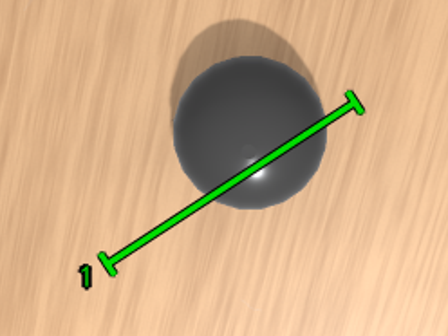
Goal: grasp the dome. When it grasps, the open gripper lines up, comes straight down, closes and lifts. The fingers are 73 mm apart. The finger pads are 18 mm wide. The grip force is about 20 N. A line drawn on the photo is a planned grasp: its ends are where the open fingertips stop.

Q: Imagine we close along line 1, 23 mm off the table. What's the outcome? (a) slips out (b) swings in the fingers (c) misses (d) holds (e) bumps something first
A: c
